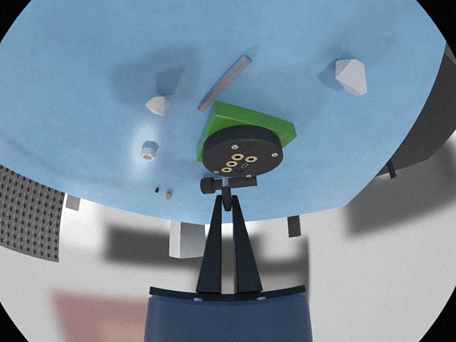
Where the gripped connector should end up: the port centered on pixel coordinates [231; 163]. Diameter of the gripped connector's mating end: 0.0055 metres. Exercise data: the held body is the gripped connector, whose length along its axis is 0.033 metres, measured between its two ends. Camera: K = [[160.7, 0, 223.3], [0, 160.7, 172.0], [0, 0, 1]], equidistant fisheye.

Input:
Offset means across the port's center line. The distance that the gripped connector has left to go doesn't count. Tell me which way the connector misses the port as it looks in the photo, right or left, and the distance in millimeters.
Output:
Left, 7 millimeters
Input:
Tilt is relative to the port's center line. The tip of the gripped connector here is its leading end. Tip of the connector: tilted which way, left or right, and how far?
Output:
4.3° to the left
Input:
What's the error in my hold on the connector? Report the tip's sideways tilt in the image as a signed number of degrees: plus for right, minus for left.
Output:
-4.3°
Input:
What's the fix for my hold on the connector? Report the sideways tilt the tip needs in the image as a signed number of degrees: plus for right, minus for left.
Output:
4.3°
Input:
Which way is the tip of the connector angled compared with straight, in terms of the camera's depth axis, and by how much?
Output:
Away from the camera, 7.7°
